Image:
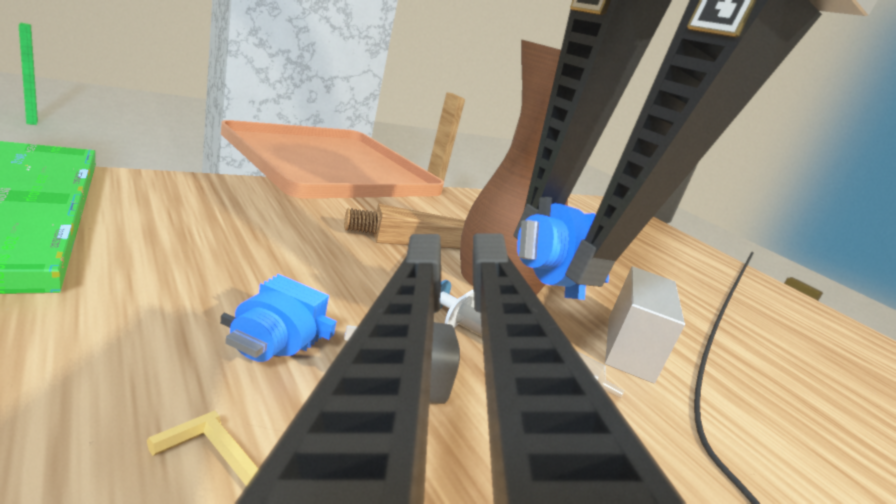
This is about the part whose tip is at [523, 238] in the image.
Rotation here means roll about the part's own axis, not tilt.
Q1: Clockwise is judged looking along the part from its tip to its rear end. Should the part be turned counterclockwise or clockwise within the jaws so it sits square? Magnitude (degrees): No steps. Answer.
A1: clockwise, 28°

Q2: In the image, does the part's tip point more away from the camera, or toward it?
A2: toward

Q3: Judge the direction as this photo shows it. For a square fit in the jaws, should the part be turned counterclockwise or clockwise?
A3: clockwise

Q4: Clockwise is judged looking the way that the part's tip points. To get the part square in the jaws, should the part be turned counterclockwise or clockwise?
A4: counterclockwise
